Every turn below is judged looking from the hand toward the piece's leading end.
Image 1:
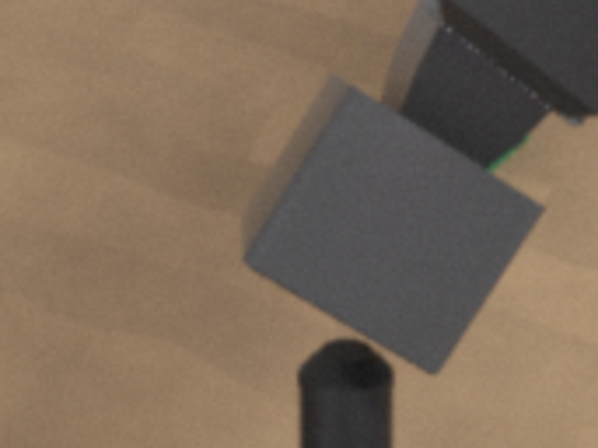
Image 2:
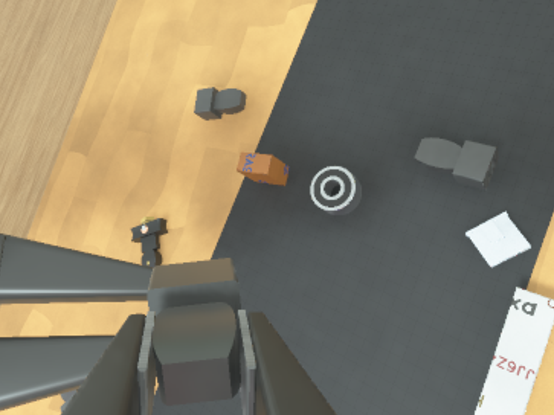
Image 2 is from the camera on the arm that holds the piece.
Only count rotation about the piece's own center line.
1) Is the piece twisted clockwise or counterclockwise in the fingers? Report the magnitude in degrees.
counterclockwise, 6°
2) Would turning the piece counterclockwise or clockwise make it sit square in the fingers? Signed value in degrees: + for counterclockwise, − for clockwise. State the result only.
-6
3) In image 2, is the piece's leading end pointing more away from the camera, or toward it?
away
